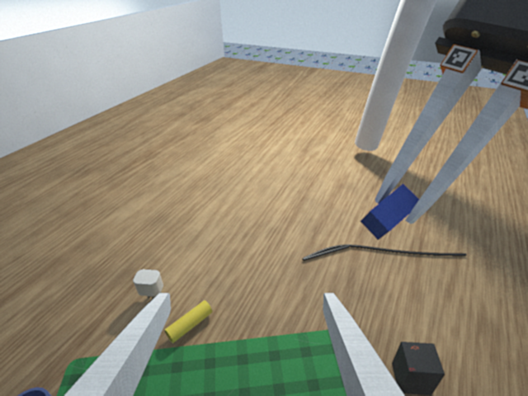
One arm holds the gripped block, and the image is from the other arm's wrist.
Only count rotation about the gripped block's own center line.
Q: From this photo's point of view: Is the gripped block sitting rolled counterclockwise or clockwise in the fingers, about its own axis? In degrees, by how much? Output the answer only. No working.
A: Clockwise, 22 degrees

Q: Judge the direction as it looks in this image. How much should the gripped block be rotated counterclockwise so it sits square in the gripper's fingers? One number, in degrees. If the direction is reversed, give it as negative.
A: 22
